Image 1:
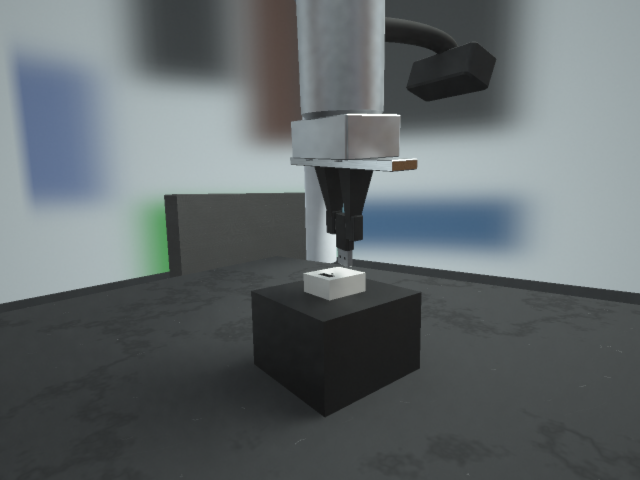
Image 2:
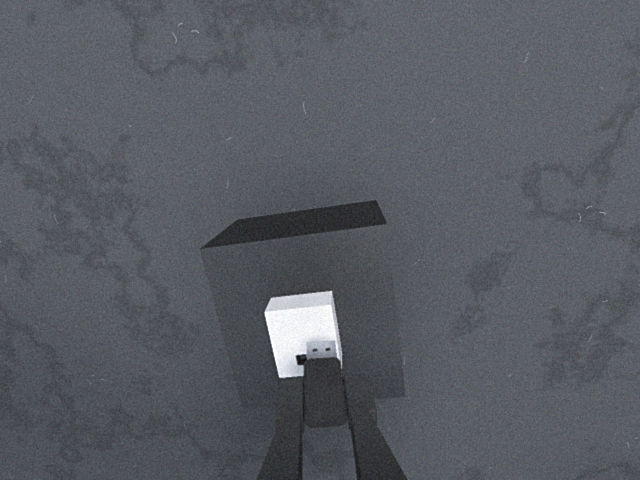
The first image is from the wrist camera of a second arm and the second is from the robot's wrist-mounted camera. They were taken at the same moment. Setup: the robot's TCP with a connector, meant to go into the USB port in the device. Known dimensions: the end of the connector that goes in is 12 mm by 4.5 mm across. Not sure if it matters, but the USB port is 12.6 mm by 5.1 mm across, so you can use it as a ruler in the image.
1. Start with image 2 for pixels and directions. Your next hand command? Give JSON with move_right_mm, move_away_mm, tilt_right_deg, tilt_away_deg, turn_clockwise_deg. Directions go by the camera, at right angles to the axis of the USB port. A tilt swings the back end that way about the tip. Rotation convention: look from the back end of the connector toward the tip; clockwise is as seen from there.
{"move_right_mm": -3.7, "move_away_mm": 13.1, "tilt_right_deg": -7, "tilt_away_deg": -4, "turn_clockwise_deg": -6}
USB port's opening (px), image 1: x=326, y=275
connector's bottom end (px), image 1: x=345, y=264
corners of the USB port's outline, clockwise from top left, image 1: x=318, y=274, x=323, y=273, x=335, y=276, x=329, y=277
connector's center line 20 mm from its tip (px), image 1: x=344, y=237
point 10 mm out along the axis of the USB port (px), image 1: x=326, y=261
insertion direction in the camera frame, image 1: [0.02, 0.99, 0.13]
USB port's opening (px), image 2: x=310, y=359
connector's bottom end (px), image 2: x=321, y=345
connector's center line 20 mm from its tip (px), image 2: x=323, y=380
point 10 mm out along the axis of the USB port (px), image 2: x=308, y=373
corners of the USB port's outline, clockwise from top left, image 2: x=296, y=355, x=323, y=353, x=325, y=362, x=298, y=365
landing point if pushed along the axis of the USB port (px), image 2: x=322, y=335
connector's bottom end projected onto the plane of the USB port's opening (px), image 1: x=345, y=274
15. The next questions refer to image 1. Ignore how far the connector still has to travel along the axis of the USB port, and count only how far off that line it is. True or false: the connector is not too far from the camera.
False
